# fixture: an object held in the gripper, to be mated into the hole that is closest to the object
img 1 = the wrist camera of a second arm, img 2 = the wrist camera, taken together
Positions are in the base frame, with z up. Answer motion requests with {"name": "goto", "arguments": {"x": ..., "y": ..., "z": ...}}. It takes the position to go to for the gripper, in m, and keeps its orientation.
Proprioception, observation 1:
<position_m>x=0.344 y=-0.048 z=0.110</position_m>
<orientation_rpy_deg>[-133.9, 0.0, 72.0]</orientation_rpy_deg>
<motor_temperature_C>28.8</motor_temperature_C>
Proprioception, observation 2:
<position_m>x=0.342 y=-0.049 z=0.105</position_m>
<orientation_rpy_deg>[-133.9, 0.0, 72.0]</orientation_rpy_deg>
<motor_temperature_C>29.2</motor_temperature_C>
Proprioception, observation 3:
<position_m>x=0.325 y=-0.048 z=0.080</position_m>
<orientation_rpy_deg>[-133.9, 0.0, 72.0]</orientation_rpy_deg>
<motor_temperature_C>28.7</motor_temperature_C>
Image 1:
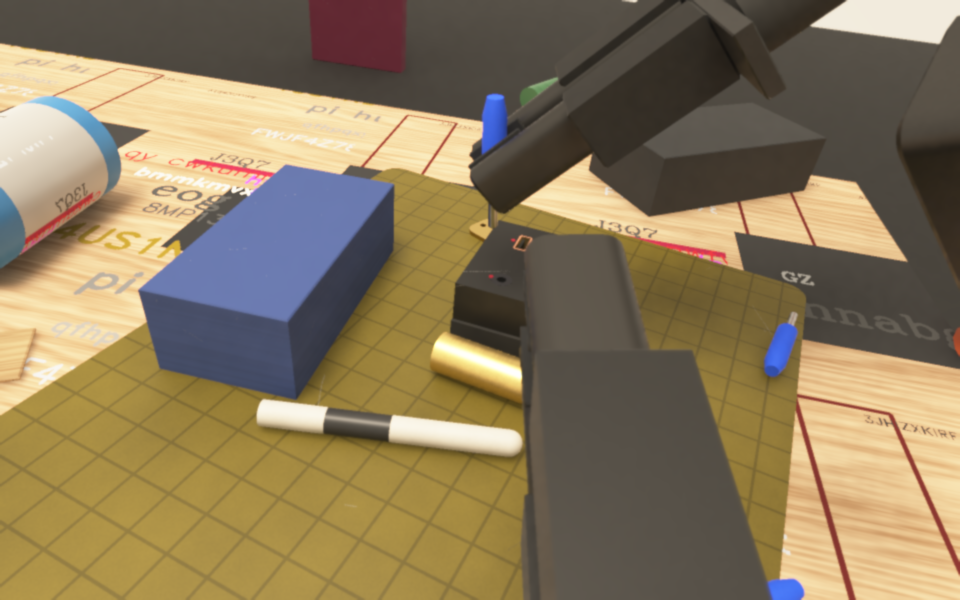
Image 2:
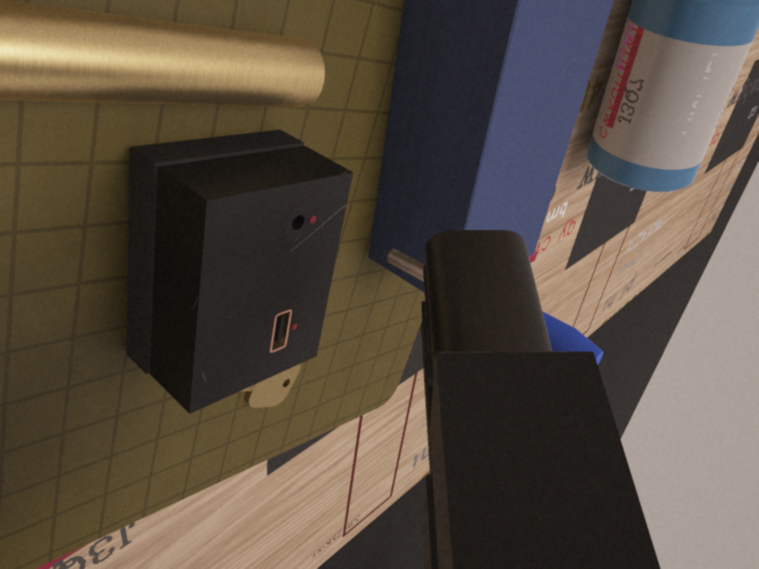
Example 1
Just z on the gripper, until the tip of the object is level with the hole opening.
{"name": "goto", "arguments": {"x": 0.325, "y": -0.048, "z": 0.053}}
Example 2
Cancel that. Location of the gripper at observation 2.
x=0.342 y=-0.049 z=0.105
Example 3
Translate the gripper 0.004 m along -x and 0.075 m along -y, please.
{"name": "goto", "arguments": {"x": 0.321, "y": -0.123, "z": 0.080}}
